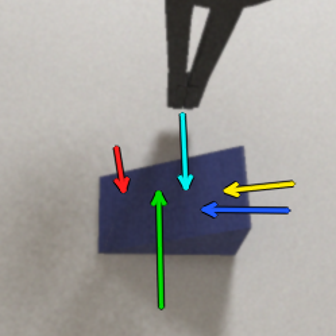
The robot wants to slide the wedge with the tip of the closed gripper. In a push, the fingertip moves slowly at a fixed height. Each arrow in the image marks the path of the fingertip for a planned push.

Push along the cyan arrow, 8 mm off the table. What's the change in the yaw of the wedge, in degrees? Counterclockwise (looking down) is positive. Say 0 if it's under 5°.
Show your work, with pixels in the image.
The push goes from (182, 114) to (185, 187).
In the image, it goes mostly down.
The center of mass is at (188, 206). Projected to the push's height, it's at (186, 210).
The push's line passes through the center of mass.
Pushing down, through the center of mass, slides it with almost no turn.
Answer: 0
